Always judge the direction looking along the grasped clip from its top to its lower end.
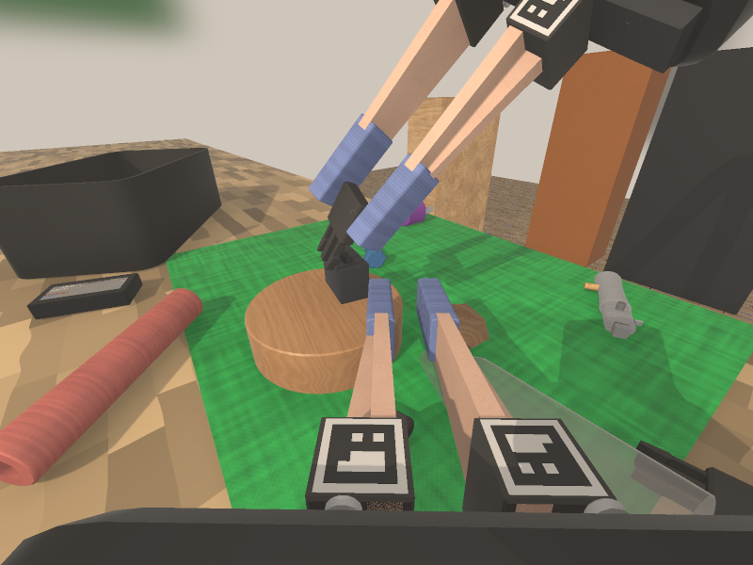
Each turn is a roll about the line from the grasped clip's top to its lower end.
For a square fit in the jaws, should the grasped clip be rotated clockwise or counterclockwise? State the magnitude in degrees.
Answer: counterclockwise, 17 degrees
